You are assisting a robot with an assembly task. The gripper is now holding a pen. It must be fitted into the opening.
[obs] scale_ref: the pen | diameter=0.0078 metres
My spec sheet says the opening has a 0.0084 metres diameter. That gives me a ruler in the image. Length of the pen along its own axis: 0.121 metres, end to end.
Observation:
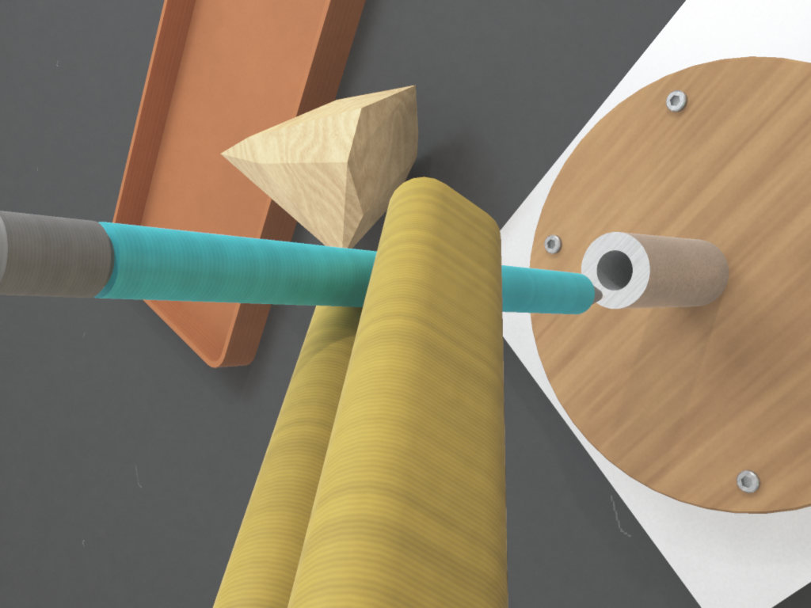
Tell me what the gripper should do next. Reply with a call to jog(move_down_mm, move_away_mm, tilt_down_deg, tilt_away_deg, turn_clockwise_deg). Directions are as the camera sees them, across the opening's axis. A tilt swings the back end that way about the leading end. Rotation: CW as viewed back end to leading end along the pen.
jog(-5.2, 2.7, 2, 3, 0)
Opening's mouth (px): (614, 270)
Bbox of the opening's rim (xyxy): [596, 250, 632, 290]
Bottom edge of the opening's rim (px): (614, 290)
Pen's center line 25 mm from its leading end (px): (537, 291)
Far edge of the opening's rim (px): (596, 270)
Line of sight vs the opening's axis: 30.0 degrees
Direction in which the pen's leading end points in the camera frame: [0.65, 0.03, 0.76]
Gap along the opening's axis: 8.7 mm
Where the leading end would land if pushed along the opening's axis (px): (625, 295)
